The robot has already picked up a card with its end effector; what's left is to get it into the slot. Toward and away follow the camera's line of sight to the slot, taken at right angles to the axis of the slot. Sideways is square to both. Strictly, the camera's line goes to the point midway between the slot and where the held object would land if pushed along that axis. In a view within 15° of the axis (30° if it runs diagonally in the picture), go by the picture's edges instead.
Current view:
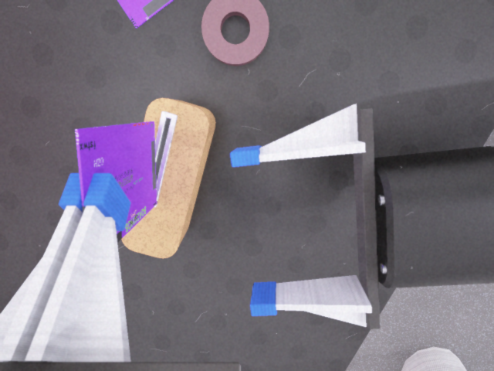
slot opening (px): (158, 161)
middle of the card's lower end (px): (155, 163)
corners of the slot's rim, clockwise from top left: (165, 117), (170, 119), (151, 201), (147, 200)
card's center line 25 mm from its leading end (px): (141, 171)
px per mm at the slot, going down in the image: 1.6
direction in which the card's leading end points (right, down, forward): [0.01, -0.24, 0.97]
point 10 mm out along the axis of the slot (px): (153, 163)
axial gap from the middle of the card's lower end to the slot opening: 1 mm
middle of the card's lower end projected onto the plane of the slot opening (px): (155, 163)
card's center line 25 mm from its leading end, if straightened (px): (141, 171)
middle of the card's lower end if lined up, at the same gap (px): (158, 161)
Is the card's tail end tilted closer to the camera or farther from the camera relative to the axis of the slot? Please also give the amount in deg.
0 deg
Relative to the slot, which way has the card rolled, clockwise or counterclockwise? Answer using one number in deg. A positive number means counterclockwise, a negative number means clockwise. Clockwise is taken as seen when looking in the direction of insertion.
+14
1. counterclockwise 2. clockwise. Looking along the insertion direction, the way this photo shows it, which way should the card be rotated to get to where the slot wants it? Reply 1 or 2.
2
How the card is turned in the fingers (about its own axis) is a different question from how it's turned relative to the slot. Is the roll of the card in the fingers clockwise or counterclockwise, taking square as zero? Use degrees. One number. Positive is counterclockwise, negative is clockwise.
-3
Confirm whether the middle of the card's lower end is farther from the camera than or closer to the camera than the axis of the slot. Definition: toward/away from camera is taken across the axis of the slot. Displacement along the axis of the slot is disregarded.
farther
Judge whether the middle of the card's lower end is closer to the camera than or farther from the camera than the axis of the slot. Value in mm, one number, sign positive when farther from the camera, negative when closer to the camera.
+3
